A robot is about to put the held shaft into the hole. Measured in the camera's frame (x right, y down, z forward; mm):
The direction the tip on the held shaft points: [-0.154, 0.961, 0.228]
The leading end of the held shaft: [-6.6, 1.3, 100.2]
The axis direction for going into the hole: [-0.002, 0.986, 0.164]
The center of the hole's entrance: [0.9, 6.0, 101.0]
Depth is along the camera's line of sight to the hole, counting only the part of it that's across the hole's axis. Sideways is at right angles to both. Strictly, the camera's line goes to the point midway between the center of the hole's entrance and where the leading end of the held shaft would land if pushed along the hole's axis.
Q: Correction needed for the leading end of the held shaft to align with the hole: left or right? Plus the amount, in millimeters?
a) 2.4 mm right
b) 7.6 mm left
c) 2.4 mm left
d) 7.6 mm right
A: d
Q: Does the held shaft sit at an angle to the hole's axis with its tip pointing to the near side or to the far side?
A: far side
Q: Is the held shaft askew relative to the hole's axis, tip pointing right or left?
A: left
